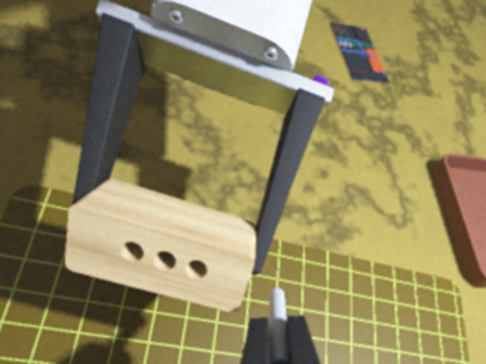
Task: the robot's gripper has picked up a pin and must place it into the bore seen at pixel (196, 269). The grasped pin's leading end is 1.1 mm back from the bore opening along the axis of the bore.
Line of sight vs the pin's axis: 31°
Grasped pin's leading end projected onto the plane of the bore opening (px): [276, 293]
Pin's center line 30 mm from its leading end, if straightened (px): [279, 348]
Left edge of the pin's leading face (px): [268, 293]
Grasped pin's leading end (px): [276, 294]
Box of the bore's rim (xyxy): [186, 260, 207, 278]
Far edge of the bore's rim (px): [196, 278]
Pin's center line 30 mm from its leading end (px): [278, 348]

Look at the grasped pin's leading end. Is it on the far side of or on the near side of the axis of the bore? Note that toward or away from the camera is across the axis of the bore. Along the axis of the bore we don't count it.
Far side

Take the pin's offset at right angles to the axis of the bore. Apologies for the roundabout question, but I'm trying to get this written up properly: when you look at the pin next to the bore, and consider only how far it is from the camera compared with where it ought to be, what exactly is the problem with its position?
It's too far from the camera
